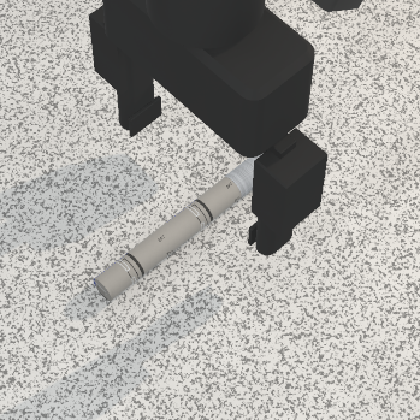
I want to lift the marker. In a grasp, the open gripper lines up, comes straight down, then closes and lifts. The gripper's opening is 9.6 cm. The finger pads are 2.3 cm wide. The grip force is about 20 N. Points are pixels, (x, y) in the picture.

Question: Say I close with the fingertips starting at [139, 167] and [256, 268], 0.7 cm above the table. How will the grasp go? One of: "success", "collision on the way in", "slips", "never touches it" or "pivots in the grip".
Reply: success
